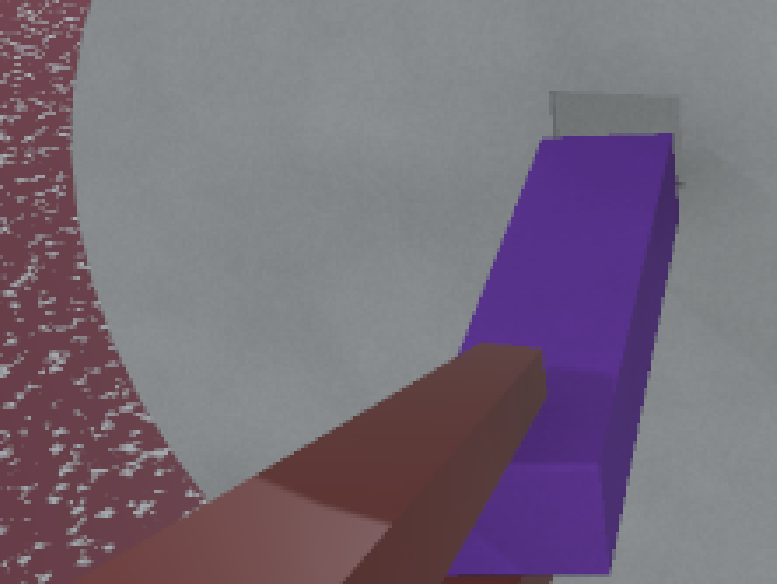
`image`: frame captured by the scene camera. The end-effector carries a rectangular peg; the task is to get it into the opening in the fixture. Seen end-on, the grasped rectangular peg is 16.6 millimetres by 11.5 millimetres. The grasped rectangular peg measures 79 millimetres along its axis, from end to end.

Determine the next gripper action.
Swing the rectangular peg's back end 11° to the left, pivoting on its leading end. Shift the rectangular peg 0.6 mm to the left and 3.4 mm toward the top of the picture. Then push it straight in.
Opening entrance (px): x=617, y=138
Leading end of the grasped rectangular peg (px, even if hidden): x=611, y=176
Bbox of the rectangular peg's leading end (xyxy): [547, 135, 675, 215]
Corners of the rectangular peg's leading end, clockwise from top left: x=547, y=140, x=669, y=135, x=675, y=212, x=554, y=215
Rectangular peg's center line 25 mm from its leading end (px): x=587, y=261
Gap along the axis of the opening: 4.3 mm
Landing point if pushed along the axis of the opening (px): x=621, y=163
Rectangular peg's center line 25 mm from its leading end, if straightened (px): x=547, y=258
